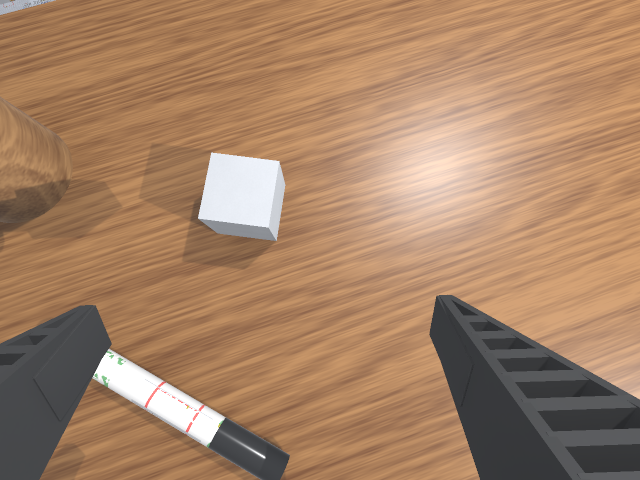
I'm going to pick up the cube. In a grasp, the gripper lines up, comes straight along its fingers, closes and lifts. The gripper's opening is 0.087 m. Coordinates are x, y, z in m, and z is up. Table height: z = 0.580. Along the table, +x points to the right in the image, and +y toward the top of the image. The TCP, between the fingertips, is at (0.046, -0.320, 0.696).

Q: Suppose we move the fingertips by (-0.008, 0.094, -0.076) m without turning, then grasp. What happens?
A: The fingers miss it, and close on air.

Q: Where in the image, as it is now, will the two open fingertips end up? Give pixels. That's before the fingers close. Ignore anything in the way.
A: (196, 135) and (359, 131)
